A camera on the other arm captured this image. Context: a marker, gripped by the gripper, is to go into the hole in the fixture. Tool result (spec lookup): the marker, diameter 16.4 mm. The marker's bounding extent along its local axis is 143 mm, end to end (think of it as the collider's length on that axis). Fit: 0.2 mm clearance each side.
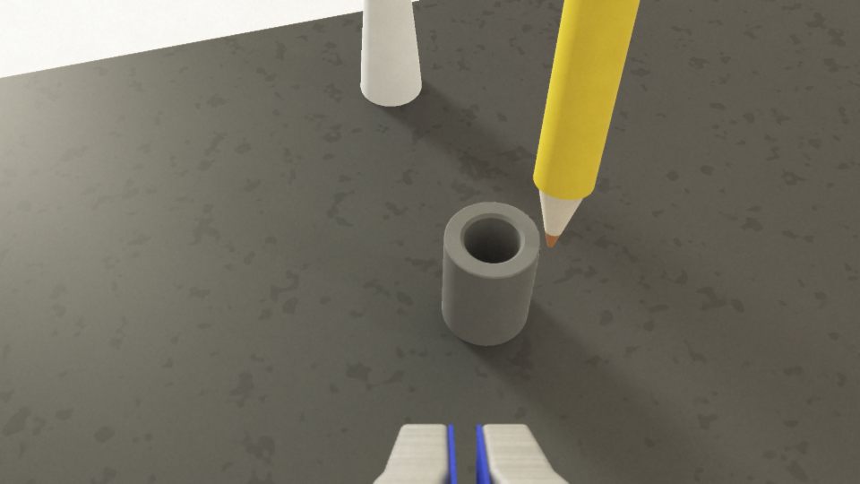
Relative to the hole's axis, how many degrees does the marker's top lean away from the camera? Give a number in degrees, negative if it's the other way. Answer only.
10.8
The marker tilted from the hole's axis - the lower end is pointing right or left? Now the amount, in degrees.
Left, 0.8°
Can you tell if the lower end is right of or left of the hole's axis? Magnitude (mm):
Right, 17 mm
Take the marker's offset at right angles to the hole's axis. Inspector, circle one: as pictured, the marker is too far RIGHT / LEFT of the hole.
Right
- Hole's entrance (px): (492, 238)
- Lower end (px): (550, 245)
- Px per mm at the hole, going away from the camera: 2.7
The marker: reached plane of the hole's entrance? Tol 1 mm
Yes
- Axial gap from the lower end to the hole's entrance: 0 mm
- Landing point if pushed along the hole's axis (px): (550, 246)
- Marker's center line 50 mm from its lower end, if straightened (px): (576, 117)
